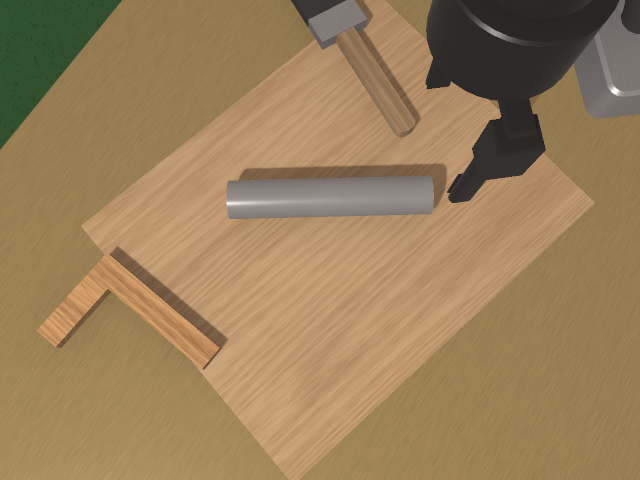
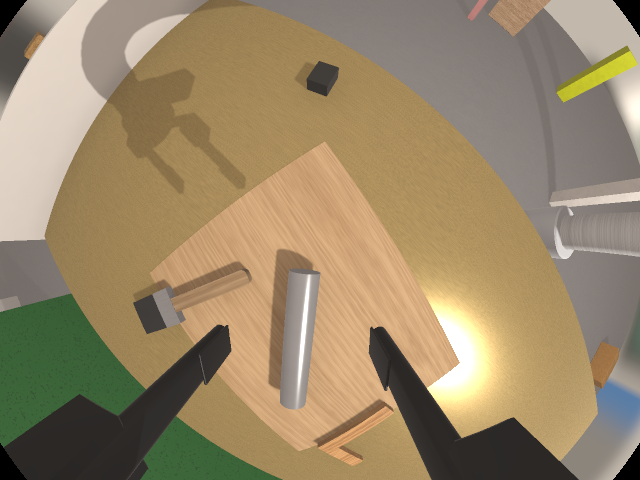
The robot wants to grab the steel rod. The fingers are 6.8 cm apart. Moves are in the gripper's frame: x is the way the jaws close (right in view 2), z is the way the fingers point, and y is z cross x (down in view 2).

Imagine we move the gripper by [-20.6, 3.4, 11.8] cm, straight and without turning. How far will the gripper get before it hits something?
All the way

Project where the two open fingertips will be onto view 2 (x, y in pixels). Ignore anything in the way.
[124, 302] and [161, 309]

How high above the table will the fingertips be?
3.2 cm

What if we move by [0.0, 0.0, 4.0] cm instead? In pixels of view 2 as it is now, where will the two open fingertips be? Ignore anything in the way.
[251, 313] and [356, 313]

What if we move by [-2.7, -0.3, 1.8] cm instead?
[198, 315] and [312, 321]

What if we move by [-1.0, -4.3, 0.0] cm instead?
[204, 251] and [349, 251]

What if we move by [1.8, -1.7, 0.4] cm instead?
[264, 304] and [404, 302]
